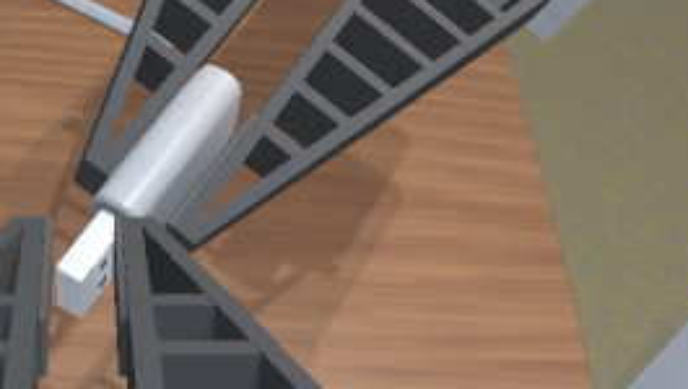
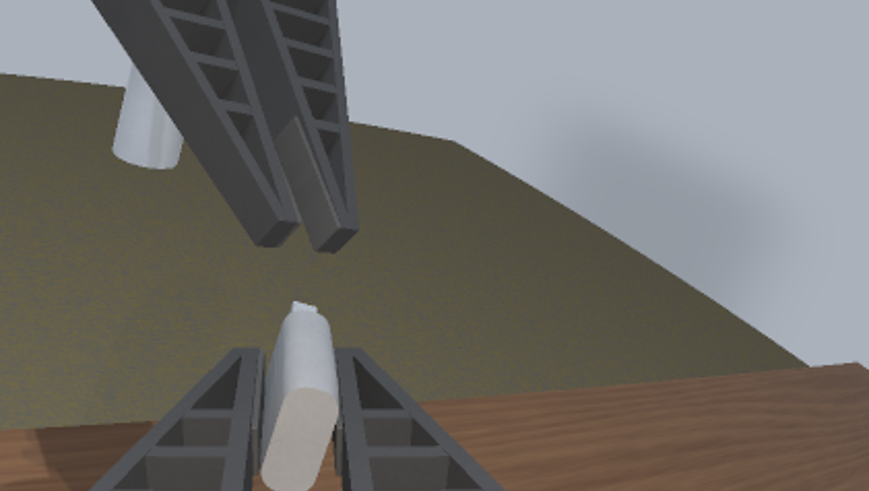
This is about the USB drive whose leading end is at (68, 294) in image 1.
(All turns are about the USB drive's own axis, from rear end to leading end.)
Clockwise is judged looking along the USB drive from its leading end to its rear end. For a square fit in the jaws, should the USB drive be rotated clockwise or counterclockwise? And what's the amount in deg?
Clockwise, 17 deg

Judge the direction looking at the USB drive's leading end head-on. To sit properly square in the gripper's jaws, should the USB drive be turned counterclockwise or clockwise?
Clockwise
